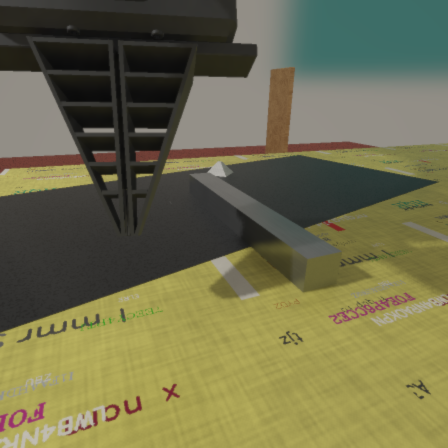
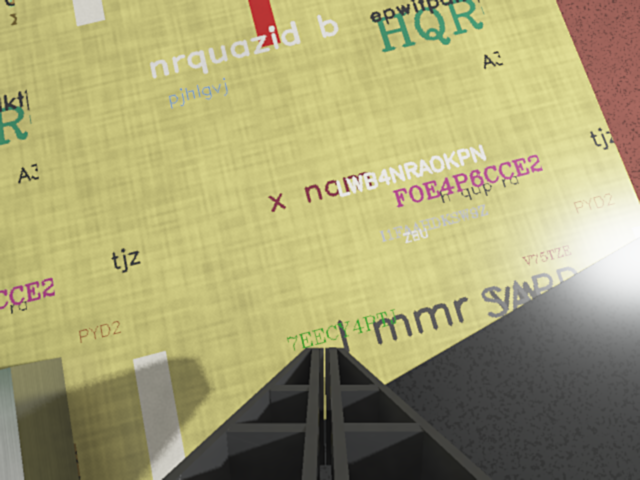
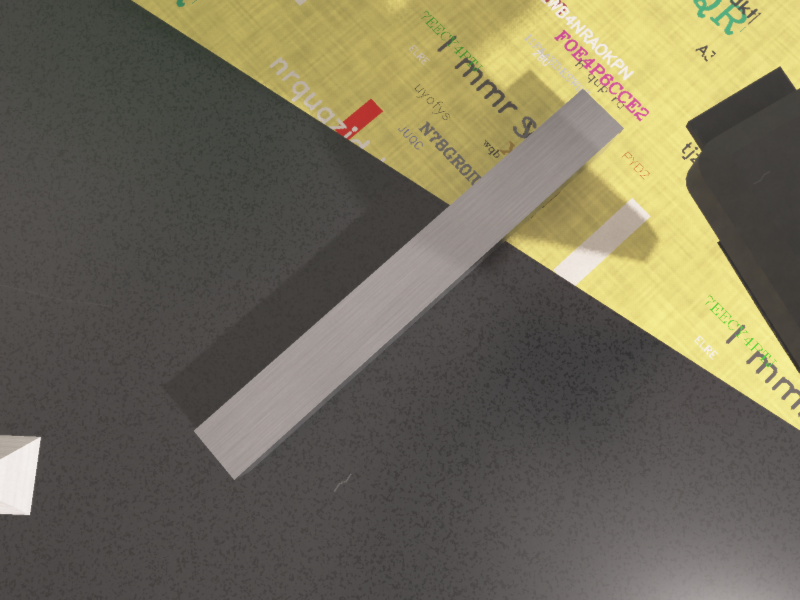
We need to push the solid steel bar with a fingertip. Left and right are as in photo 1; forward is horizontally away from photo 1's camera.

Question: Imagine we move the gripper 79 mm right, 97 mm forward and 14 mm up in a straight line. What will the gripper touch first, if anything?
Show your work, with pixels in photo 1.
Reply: Path of the gripper's tip: (129, 235) to (272, 166)
Height above the table: 41 mm to 54 mm
Nothing is in the way.
Answer: Nothing
